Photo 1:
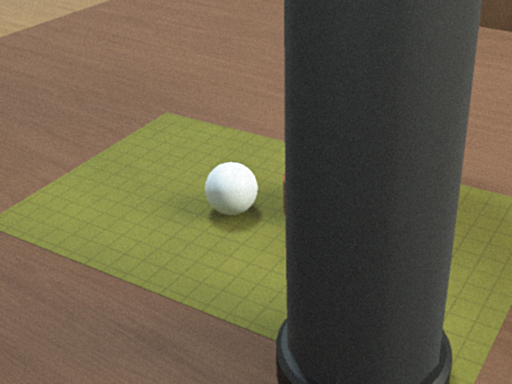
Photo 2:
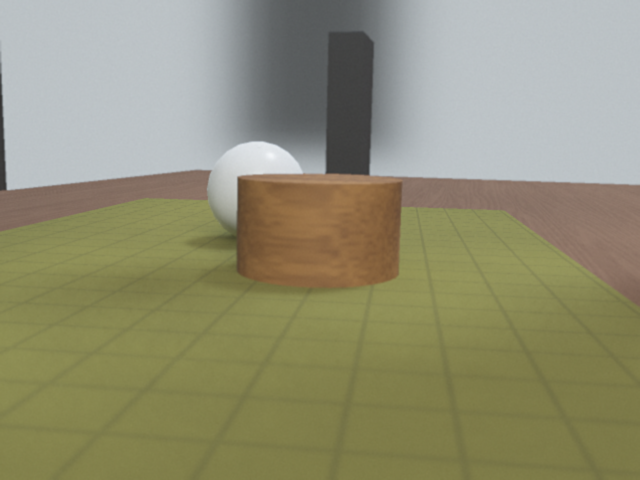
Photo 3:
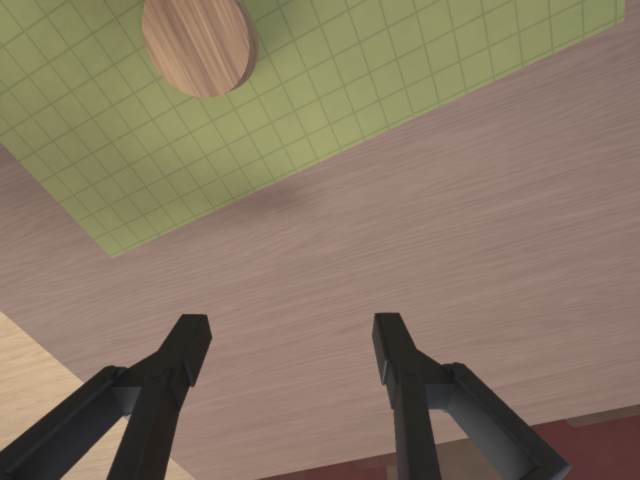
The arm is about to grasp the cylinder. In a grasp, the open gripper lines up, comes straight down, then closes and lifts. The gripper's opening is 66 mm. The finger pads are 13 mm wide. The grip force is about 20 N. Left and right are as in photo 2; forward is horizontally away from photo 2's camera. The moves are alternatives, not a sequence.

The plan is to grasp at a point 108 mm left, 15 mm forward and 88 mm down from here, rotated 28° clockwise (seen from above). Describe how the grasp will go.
It's held firmly, and lifts cleanly.

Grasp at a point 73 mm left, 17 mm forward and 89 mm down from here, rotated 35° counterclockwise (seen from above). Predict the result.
The fingers miss it, and close on air.

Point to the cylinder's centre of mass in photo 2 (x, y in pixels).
[318, 224]

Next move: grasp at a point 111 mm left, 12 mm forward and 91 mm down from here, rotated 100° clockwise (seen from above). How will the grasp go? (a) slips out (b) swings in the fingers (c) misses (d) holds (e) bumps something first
d

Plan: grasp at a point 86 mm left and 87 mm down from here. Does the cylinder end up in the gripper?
No

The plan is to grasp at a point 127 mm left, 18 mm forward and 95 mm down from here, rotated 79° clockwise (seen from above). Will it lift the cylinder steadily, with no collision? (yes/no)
no

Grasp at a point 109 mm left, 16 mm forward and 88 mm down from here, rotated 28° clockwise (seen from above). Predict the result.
It's held firmly, and lifts cleanly.

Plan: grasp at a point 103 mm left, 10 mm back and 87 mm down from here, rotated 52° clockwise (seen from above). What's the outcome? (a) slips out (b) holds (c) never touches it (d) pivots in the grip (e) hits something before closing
a

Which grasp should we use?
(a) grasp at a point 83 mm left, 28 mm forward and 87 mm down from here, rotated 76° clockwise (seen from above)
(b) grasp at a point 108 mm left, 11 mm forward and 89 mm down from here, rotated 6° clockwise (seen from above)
(b)

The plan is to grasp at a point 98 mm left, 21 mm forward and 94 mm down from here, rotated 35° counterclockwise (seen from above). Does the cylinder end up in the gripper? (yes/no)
yes

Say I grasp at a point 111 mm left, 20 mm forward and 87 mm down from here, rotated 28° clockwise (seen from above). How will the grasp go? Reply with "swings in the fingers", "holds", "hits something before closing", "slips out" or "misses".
holds

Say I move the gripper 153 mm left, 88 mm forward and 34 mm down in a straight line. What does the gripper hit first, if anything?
Nothing
